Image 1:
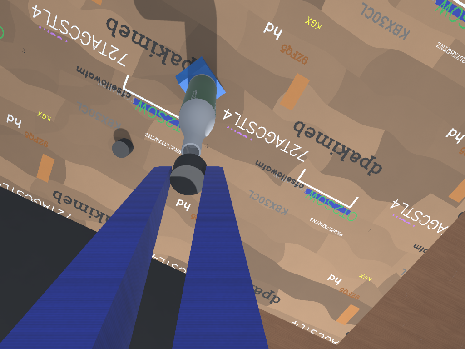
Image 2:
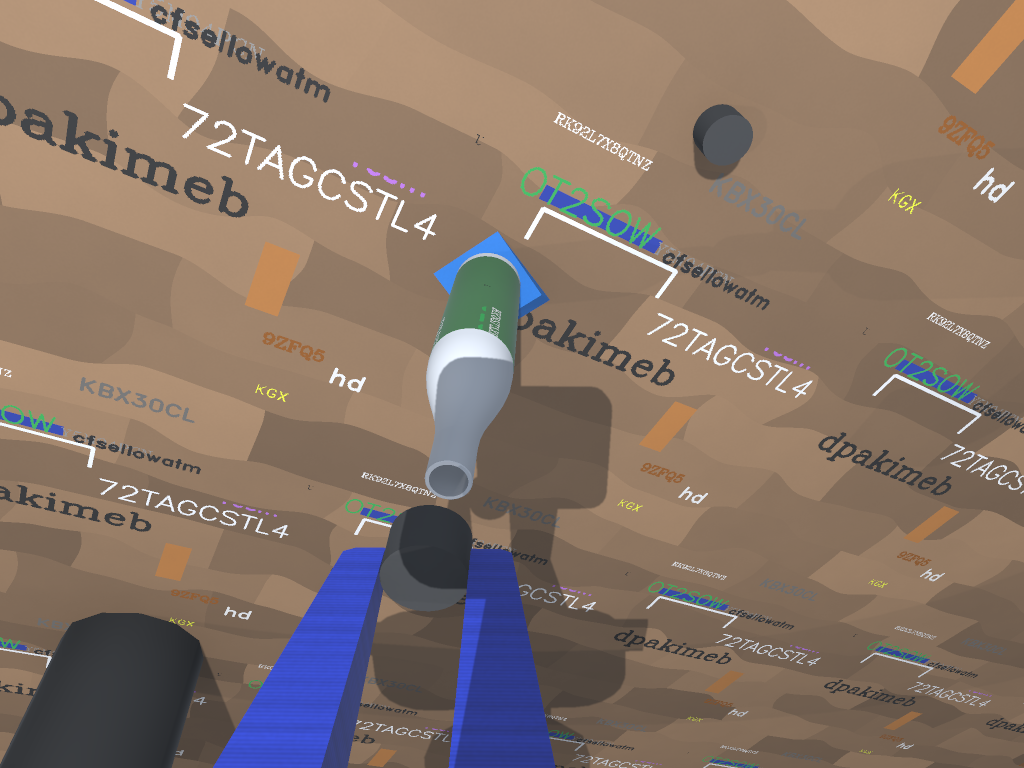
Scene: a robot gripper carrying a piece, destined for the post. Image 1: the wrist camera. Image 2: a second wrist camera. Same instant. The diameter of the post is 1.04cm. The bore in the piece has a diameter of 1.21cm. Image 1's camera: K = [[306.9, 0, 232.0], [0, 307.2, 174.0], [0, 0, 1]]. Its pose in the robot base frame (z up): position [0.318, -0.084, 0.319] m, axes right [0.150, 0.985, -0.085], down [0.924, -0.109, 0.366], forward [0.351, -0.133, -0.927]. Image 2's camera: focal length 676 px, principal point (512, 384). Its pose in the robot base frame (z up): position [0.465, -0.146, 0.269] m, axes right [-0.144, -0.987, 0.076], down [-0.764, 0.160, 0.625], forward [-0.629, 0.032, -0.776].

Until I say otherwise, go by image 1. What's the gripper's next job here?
Move the piece 1.1 mm left and 0.6 mm farther from the camera. Then guide it straight on.
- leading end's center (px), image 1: (190, 167)
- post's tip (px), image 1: (191, 152)
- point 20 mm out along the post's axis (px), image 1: (187, 171)
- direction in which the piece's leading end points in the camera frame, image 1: [0.00, -0.52, 0.85]
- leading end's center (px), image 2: (431, 536)
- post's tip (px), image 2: (448, 480)
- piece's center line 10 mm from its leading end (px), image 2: (425, 574)
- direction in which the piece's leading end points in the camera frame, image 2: [0.01, -0.48, 0.88]
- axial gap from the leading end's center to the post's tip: 17.2 mm
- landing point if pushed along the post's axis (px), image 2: (442, 482)
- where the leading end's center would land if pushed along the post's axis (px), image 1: (193, 151)
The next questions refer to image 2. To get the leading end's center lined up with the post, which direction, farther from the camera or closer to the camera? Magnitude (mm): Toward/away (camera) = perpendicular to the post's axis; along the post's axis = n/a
closer, 0.6 mm
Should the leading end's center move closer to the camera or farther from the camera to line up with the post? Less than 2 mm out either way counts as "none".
none
